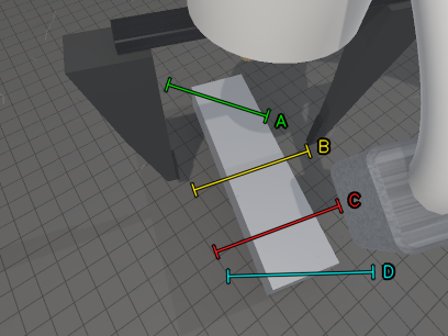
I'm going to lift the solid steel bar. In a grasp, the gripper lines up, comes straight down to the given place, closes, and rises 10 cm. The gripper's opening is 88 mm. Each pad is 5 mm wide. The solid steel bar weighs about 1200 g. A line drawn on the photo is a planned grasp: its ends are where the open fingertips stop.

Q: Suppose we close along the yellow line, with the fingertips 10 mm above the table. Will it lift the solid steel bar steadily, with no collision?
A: Yes
